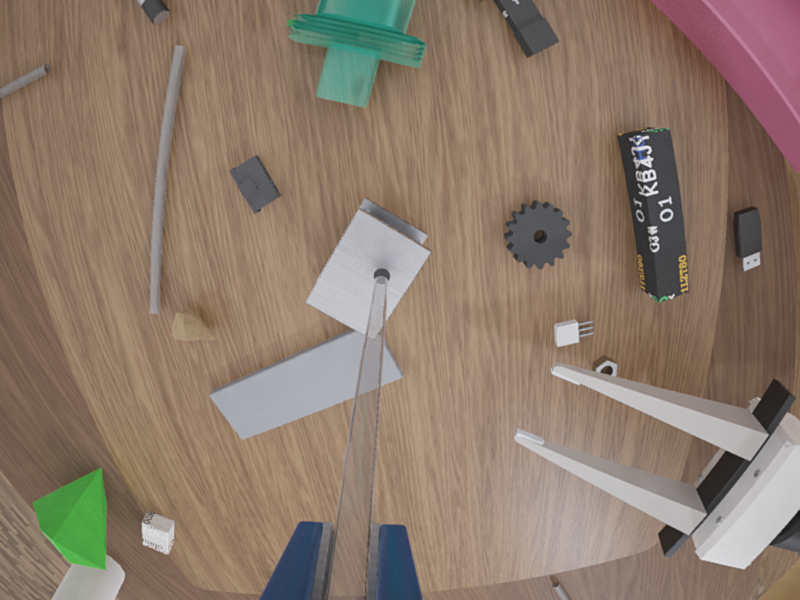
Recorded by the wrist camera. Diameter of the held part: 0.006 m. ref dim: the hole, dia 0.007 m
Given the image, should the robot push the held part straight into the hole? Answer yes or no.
Yes. It's lined up and straight, so guide it straight in.
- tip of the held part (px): (381, 283)
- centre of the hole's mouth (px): (381, 276)
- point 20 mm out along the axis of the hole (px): (379, 292)
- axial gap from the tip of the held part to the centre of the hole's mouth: 9 mm
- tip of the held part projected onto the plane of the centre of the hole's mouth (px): (381, 276)
